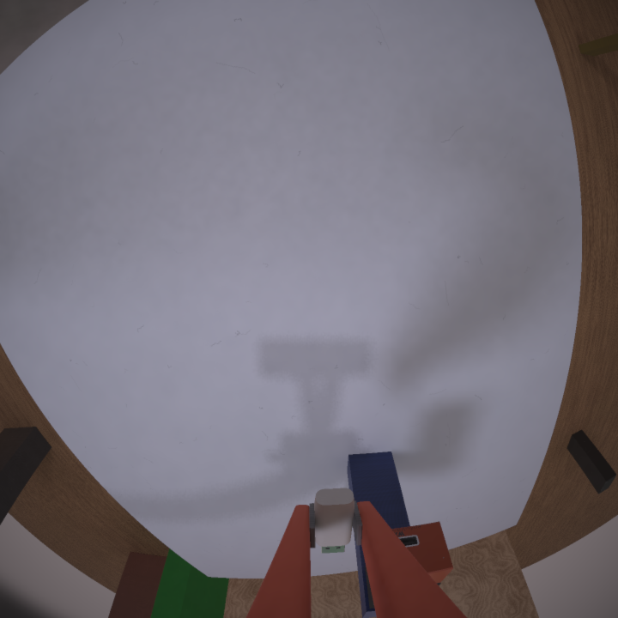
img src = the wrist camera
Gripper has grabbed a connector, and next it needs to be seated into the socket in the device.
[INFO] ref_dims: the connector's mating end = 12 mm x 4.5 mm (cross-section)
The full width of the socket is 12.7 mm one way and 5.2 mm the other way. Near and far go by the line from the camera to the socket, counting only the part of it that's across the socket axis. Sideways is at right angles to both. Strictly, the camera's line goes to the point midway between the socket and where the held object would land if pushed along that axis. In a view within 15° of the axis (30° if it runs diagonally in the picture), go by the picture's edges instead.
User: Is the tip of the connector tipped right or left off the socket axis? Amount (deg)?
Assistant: Right, 2.1°
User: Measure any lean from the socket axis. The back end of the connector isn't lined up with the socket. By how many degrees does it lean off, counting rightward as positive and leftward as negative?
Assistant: -2.1°
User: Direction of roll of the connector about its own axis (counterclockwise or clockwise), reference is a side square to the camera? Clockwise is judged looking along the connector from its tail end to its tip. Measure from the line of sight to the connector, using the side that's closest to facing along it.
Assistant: Counterclockwise
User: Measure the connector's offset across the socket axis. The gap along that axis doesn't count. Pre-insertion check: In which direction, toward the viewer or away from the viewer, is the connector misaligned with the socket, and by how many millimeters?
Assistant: Toward the viewer, 17.8 mm
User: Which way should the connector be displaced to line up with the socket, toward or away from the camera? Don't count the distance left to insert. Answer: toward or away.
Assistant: away
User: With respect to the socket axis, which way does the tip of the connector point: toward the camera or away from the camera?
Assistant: Toward
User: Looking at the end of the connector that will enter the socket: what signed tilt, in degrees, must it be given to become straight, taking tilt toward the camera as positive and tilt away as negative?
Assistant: -4.9°
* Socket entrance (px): [405, 541]
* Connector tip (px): [332, 549]
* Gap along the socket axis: 6.6 mm
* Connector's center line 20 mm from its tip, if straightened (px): [333, 533]
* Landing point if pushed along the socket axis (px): [332, 554]
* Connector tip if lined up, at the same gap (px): [408, 536]
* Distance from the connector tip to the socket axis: 40.8 mm
